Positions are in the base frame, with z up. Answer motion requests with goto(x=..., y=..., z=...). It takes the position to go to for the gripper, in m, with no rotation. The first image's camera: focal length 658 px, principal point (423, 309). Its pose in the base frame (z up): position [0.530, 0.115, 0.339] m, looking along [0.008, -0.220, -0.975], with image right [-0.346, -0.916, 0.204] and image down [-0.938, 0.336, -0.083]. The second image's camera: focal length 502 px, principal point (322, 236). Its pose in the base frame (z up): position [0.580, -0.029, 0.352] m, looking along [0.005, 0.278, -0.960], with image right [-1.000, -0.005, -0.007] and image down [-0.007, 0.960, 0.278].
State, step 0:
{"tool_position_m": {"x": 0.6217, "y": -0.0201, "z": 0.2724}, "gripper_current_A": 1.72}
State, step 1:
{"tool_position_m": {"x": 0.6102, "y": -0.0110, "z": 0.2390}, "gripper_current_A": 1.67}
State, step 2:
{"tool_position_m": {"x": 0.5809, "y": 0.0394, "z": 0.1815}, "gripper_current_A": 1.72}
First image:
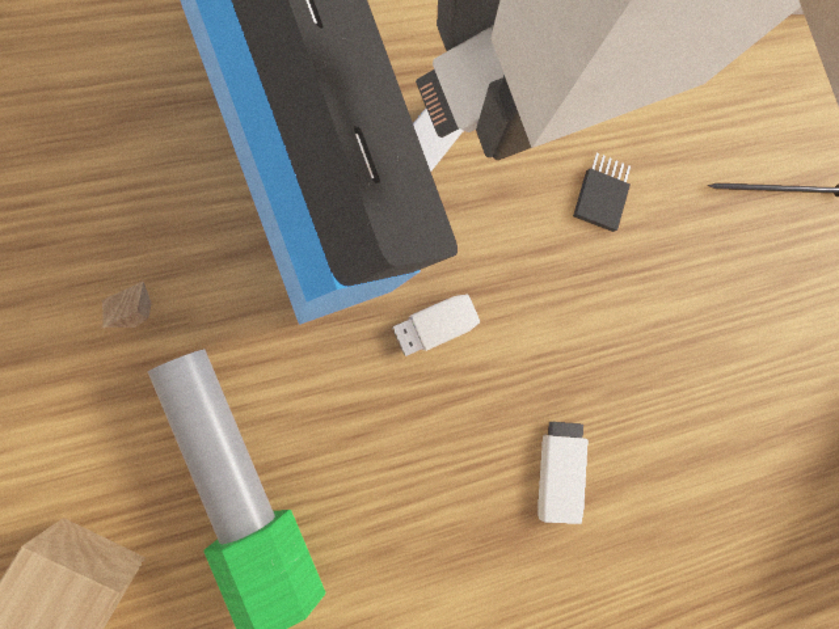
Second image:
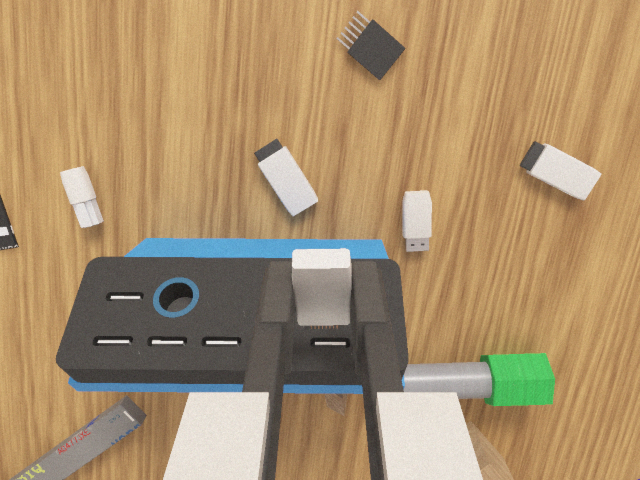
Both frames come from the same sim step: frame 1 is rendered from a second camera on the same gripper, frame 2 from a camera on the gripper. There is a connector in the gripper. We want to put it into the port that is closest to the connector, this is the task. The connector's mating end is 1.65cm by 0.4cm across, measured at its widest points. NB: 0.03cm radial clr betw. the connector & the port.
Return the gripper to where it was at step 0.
goto(x=0.6217, y=-0.0201, z=0.2724)
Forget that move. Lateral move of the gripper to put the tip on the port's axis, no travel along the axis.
goto(x=0.5783, y=0.0379, z=0.1795)
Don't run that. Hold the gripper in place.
goto(x=0.5809, y=0.0394, z=0.1815)
